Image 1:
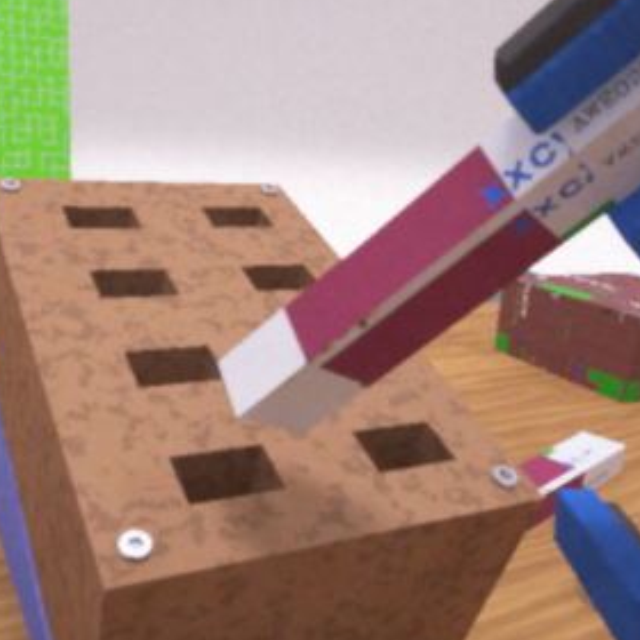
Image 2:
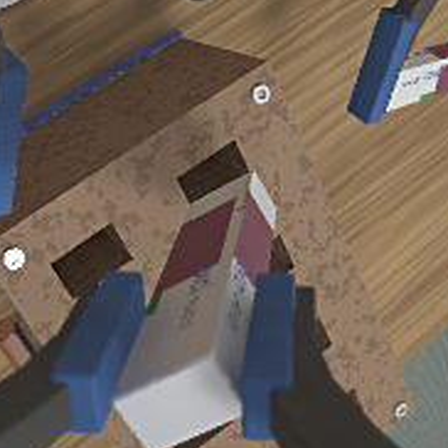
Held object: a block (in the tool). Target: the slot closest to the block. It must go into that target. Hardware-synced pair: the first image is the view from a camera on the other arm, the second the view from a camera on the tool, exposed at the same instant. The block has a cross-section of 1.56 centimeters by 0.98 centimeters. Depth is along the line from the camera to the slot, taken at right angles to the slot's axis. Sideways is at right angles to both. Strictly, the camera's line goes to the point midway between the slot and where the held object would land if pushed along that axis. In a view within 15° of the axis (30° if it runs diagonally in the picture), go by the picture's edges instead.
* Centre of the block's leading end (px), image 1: (260,401)
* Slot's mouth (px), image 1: (227,472)
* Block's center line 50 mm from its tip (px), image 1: (534,186)
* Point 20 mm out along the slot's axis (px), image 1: (250,375)
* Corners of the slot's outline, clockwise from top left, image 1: (168,456), (261,443), (286,488), (188,505)
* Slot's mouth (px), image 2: (215,177)
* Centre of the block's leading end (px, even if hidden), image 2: (233,205)
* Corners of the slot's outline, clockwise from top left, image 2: (176,178), (234,139), (252,176), (195,215)
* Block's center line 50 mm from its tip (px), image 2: (206,306)
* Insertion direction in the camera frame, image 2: [-0.52, -0.22, 0.83]
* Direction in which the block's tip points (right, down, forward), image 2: [0.03, -0.25, 0.97]
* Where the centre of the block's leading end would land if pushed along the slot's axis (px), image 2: (205,188)
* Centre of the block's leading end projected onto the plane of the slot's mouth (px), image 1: (244,466)
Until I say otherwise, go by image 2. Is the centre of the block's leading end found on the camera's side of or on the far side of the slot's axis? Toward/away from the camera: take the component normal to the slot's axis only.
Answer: Camera's side
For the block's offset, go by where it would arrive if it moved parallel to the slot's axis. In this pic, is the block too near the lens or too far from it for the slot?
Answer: Too near
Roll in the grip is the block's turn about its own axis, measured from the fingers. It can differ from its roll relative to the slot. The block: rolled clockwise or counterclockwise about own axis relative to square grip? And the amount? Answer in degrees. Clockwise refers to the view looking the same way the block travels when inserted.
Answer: Counterclockwise, 29°
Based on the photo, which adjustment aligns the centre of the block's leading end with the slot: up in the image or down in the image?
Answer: Up
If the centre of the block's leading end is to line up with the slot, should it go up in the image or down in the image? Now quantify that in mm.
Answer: Up, 3.2 mm
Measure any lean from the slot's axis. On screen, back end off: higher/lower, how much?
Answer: Lower, 18°
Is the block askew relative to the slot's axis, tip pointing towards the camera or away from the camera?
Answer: Away
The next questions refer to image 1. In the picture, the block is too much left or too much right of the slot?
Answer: Too much right
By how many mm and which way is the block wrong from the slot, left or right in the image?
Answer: 2.4 mm right
